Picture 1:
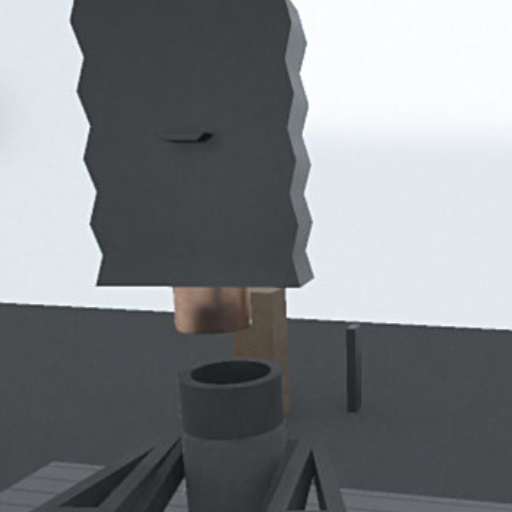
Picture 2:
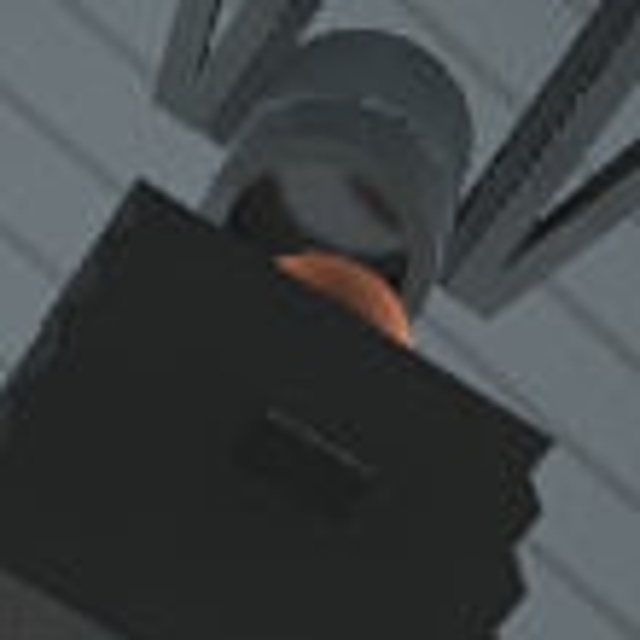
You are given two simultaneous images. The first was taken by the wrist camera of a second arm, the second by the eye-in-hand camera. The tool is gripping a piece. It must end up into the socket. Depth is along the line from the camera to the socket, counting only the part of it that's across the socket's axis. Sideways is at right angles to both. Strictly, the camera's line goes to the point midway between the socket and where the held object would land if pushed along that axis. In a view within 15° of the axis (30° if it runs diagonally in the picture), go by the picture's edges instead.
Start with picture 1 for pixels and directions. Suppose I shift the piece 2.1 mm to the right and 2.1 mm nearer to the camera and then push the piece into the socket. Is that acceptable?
Not yet. Swing the piece's back end 2.6° nearer to the camera, pivoting on its tip. Then make that move, and slide it straight in.
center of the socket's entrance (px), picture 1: (231, 371)
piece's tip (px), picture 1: (214, 327)
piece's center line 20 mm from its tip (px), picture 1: (206, 196)
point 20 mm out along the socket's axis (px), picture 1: (223, 243)
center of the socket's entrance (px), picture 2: (315, 251)
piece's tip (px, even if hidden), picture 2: (322, 330)
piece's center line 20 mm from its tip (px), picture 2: (261, 486)
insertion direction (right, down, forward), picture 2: [0.00, -0.45, 0.89]
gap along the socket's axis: 6.8 mm
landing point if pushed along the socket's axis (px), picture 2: (338, 288)
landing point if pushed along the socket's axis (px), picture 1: (217, 369)
